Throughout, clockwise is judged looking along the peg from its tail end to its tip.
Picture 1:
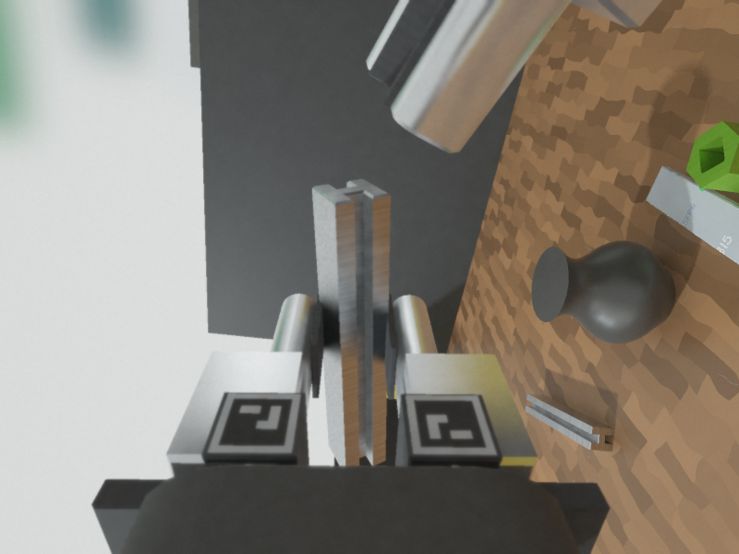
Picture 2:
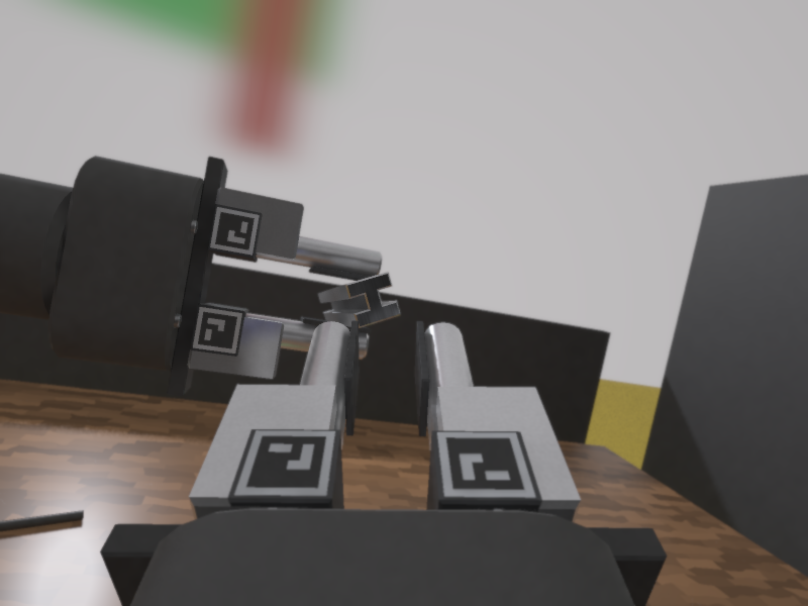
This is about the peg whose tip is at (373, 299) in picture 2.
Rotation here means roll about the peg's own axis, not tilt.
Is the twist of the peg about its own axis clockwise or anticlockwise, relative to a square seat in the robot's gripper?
clockwise
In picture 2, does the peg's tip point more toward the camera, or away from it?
toward
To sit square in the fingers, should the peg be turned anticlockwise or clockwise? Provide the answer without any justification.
anticlockwise
